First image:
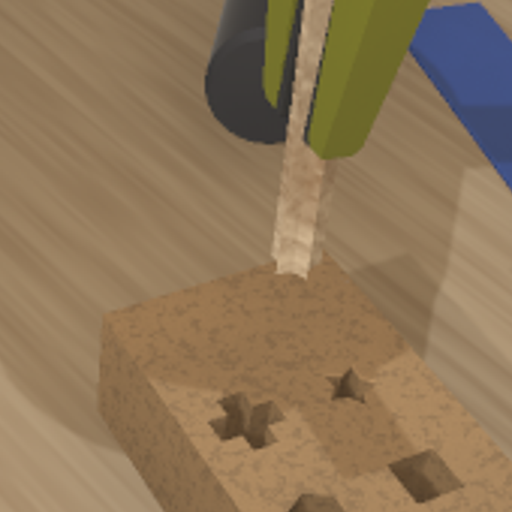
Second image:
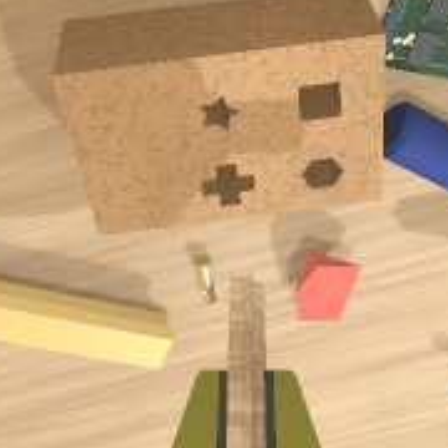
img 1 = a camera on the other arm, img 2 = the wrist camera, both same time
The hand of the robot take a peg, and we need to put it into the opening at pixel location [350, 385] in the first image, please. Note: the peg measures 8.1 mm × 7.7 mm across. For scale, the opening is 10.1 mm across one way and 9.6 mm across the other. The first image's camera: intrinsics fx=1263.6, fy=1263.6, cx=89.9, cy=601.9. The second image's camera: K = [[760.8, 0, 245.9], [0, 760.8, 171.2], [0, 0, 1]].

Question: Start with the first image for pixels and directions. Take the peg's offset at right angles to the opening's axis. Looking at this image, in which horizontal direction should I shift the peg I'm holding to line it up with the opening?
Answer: To the right.
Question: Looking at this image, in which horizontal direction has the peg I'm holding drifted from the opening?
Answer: To the left.
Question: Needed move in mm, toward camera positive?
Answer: -14.9 mm
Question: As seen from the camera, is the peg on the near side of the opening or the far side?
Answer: near
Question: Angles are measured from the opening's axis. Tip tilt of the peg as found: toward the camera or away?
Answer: As found, the tip is tilted 4° toward the camera.
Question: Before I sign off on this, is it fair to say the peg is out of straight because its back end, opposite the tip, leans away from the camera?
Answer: Yes
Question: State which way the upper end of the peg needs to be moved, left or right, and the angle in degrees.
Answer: Right, 3 degrees
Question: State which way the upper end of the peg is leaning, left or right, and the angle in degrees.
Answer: Left, 3 degrees
